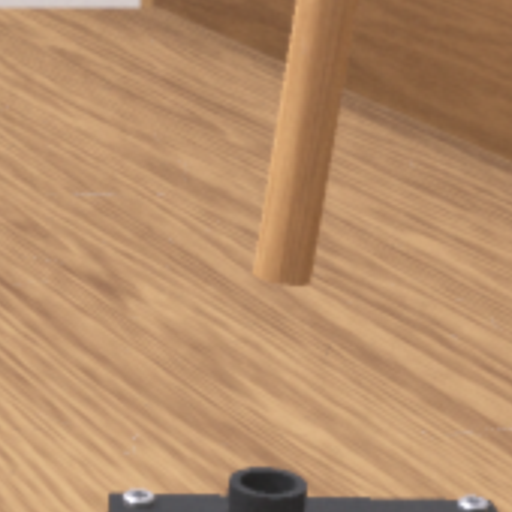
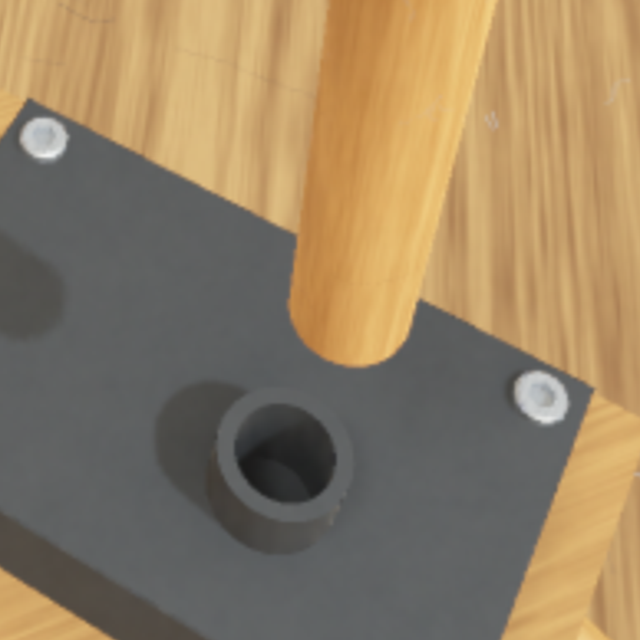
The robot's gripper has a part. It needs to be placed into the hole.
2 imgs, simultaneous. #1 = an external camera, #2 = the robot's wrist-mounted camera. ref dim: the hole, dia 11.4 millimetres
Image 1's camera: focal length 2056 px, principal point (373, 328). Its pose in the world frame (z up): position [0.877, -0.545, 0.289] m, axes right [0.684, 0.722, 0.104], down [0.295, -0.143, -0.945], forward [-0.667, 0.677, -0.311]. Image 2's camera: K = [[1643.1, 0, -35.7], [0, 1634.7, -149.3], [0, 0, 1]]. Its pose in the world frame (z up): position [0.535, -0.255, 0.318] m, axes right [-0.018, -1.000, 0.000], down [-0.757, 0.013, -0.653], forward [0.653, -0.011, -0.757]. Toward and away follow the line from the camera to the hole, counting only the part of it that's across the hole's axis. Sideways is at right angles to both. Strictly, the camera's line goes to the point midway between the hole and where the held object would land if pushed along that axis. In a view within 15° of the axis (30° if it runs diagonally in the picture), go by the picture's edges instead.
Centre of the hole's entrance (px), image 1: (268, 482)
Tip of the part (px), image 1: (282, 277)
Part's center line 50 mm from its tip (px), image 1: (324, 16)
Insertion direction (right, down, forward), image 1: [-0.10, 0.94, 0.31]
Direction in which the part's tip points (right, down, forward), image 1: [-0.17, 0.96, 0.24]
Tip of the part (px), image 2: (349, 309)
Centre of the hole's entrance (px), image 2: (285, 452)
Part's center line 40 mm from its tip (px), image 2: (395, 77)
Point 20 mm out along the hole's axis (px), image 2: (313, 380)
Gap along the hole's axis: 41.2 mm
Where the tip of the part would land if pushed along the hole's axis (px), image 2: (284, 470)
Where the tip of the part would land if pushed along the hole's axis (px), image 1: (263, 478)
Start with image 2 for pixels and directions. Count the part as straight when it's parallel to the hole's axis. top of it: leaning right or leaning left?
left
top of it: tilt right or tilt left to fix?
right
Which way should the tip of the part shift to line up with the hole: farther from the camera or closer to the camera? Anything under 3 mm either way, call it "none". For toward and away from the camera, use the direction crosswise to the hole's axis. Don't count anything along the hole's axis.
none
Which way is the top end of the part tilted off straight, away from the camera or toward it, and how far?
Toward the camera, 3 degrees
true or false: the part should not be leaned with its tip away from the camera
true
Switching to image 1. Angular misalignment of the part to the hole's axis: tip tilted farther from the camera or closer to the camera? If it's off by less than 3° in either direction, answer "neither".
Closer
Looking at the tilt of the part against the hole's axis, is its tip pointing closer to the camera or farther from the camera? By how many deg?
Closer, 4°
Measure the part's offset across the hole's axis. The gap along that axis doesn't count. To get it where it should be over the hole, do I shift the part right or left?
right
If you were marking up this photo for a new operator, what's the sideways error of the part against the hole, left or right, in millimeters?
Left, 1.1 mm
